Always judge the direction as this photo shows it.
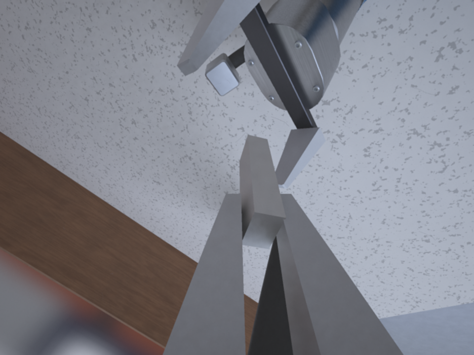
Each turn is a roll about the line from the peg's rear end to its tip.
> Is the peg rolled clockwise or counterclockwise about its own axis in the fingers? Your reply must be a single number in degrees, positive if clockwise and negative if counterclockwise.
14.3
